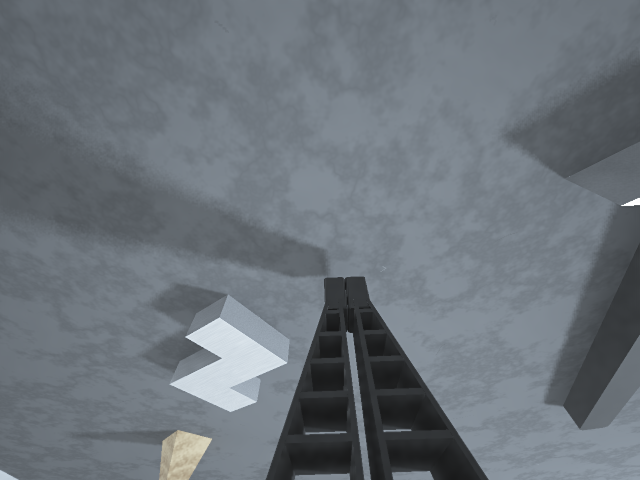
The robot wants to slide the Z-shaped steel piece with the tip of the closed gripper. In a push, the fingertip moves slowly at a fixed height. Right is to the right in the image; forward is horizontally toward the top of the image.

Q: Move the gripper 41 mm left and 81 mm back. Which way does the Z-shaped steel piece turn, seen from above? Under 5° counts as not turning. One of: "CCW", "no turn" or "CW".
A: CW

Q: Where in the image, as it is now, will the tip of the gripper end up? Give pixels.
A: (279, 372)

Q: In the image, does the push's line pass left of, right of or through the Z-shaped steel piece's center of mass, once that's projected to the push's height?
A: Right of it

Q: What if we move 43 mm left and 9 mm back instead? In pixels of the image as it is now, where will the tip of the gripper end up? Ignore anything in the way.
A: (262, 302)

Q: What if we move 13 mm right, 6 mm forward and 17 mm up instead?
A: (376, 308)
